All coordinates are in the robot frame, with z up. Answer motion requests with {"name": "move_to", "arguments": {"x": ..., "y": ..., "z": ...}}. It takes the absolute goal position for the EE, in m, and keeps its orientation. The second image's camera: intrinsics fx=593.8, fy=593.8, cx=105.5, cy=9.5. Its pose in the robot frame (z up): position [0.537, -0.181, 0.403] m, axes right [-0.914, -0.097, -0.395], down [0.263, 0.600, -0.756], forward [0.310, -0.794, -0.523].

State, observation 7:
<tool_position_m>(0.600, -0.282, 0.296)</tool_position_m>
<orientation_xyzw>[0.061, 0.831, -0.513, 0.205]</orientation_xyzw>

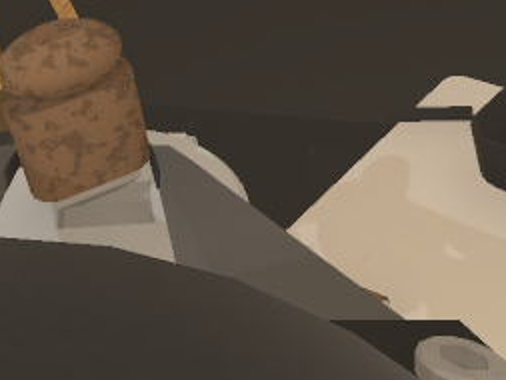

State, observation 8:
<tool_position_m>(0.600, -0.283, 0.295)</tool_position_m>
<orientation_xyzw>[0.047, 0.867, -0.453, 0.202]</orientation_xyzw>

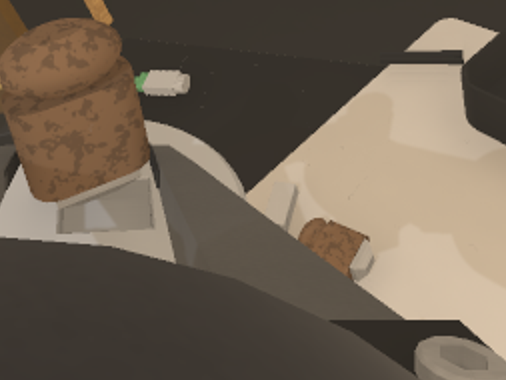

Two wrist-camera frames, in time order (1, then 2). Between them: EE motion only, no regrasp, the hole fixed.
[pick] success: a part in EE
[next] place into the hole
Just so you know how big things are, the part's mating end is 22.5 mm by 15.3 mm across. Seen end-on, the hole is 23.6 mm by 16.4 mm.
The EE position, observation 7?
(0.600, -0.282, 0.296)
